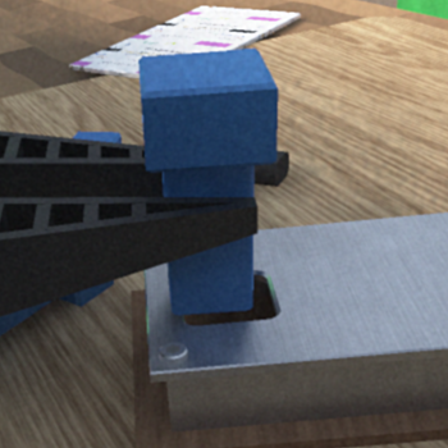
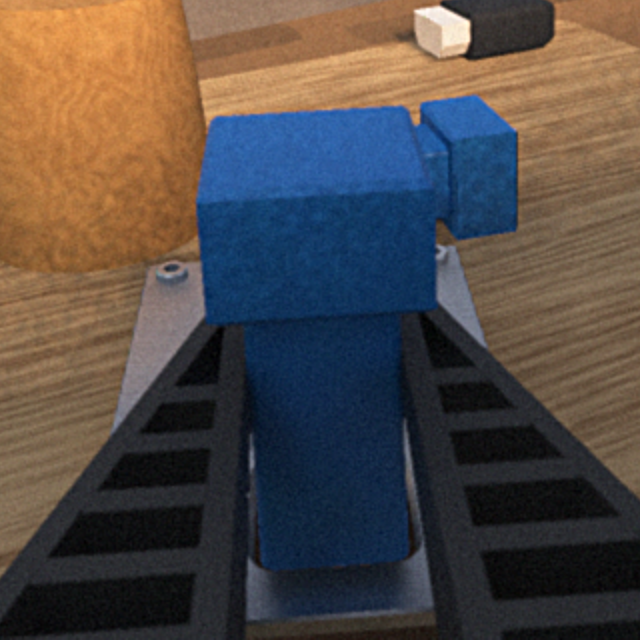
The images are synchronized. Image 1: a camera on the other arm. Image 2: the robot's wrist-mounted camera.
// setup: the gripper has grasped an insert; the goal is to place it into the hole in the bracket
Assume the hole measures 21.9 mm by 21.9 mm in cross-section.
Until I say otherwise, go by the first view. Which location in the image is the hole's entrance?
(227, 296)
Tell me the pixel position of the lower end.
(209, 293)
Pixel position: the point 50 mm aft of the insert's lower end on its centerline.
(204, 90)
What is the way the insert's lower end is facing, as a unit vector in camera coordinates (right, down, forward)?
[0.07, 0.84, 0.54]
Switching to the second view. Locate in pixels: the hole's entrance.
(332, 505)
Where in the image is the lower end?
(332, 518)
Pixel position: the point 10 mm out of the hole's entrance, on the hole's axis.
(329, 445)
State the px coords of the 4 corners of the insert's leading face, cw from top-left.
(267, 480), (392, 471), (406, 561), (265, 571)
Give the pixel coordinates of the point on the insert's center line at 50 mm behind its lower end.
(313, 179)
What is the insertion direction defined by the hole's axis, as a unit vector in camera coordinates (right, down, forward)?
[0.04, 0.95, 0.30]
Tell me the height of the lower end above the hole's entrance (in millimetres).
1.4 mm
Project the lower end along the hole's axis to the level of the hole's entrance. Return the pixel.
(333, 526)
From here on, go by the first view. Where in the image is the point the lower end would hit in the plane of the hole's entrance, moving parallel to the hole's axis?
(209, 298)
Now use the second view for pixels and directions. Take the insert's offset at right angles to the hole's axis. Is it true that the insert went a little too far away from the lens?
No
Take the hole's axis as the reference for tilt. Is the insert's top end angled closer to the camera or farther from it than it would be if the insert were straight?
It's angled farther from the camera.
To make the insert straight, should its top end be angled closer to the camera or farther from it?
It should be angled closer to the camera.
